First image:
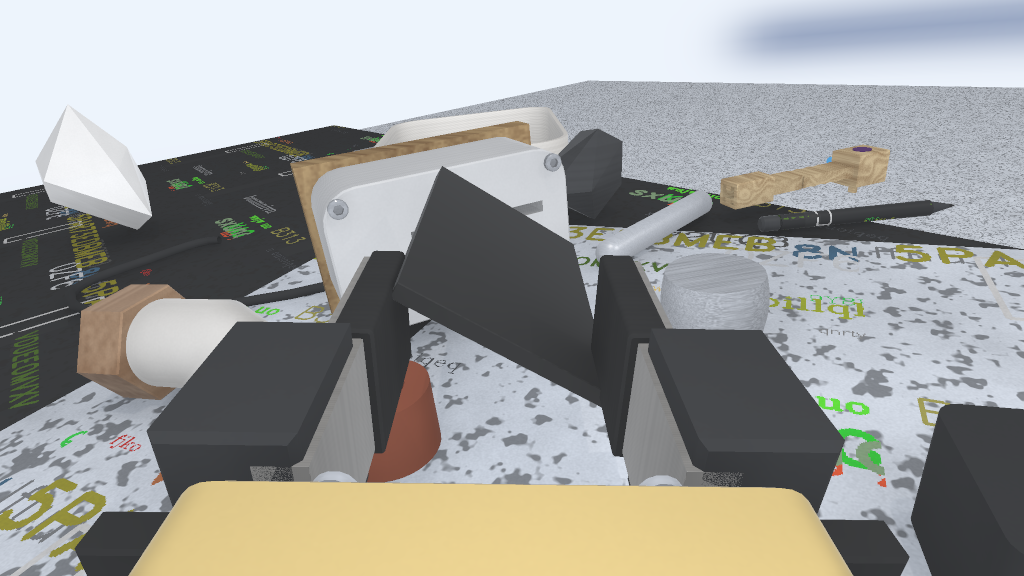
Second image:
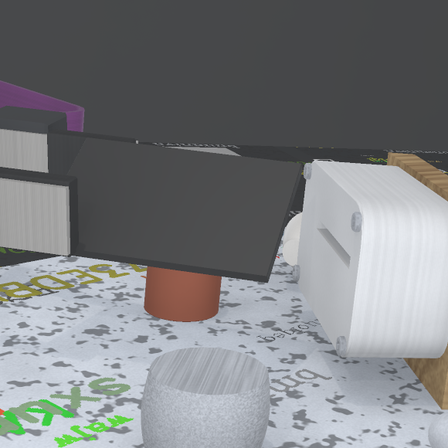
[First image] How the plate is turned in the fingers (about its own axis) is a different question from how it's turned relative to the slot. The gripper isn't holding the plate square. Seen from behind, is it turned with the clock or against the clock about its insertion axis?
It's turned with the clock.
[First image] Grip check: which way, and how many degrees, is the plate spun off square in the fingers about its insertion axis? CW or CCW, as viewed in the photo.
CW 30.7°
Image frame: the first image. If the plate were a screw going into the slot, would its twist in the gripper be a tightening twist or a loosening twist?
It would be a tightening twist of 30.7 degrees.
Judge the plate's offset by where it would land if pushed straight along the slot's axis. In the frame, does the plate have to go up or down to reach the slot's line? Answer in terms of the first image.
It has to go down in the frame.
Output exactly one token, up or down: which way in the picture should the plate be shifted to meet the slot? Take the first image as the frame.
down
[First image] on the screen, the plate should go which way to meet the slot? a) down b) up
a
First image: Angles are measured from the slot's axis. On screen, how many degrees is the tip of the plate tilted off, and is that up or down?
4.4°, up
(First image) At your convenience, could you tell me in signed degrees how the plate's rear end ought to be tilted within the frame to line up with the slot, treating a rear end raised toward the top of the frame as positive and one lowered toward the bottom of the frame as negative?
+4.4°
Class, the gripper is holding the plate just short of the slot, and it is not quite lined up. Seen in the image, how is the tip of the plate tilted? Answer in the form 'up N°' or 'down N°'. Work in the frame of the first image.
up 4.4°
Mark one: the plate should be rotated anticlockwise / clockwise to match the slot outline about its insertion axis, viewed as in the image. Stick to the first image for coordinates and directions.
anticlockwise
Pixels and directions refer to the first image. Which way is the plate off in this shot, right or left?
It's off to the right.
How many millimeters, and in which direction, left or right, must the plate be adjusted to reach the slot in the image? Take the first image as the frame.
2.3 mm, left
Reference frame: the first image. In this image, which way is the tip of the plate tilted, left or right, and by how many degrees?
Right, 23.9 degrees
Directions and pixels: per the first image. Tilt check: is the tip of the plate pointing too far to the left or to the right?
right
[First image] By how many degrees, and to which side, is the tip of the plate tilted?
23.9° to the right
